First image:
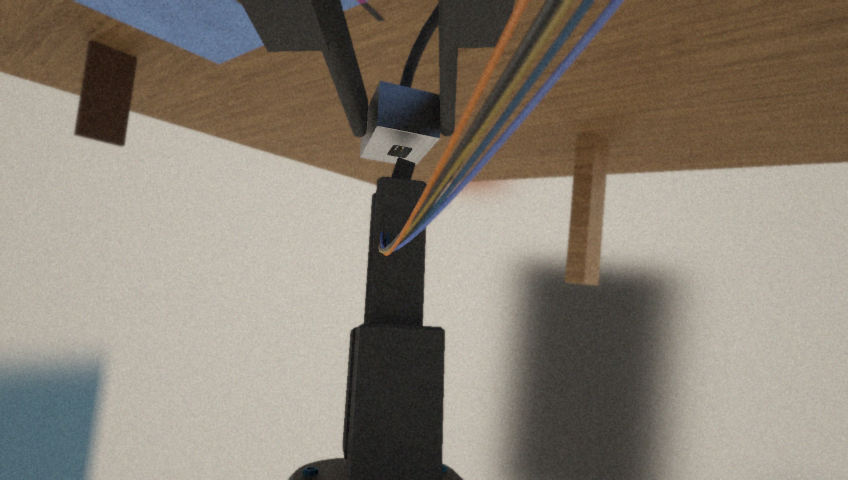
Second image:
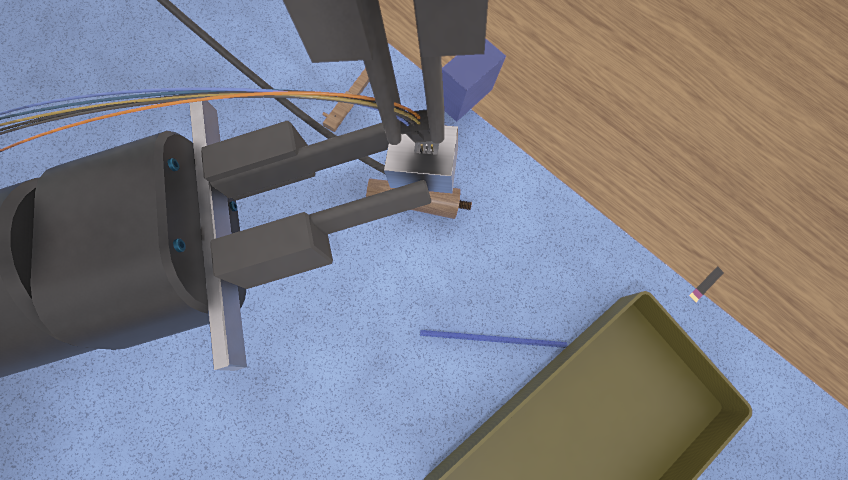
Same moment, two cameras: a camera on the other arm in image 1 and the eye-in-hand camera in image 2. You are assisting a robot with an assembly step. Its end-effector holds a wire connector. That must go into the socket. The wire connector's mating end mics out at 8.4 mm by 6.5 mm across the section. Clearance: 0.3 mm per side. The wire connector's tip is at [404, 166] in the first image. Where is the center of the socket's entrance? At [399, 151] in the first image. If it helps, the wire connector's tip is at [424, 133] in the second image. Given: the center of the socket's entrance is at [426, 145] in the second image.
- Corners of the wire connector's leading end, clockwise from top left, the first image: [398, 156], [416, 162], [410, 175], [393, 169]
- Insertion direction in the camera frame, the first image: [0.03, -0.97, 0.23]
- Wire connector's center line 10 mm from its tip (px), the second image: [417, 125]
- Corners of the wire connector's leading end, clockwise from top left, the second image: [413, 126], [435, 123], [436, 140], [413, 143]
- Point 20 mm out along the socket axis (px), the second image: [422, 115]
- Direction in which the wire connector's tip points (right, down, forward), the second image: [0.23, 0.04, 0.97]
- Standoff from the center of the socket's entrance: 5.4 mm
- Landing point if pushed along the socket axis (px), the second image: [425, 140]
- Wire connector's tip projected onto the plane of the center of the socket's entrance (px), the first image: [405, 151]

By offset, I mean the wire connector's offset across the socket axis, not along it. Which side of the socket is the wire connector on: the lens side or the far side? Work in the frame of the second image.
the far side

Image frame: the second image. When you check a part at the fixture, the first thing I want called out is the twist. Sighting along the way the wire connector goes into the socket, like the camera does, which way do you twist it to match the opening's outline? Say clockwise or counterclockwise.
clockwise

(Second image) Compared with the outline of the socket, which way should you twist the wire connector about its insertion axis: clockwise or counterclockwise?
Twist it clockwise.

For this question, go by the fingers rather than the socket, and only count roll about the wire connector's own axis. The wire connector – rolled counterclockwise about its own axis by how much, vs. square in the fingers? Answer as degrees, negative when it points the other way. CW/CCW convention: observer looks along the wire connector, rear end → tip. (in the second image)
1

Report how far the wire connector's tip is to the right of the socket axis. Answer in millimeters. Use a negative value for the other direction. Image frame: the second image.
-0.1

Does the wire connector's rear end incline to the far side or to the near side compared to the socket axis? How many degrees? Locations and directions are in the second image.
14° to the near side

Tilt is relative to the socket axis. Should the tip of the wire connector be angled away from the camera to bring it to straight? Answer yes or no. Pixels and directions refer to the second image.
no

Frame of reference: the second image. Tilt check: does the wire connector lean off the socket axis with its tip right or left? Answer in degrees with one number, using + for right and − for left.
11
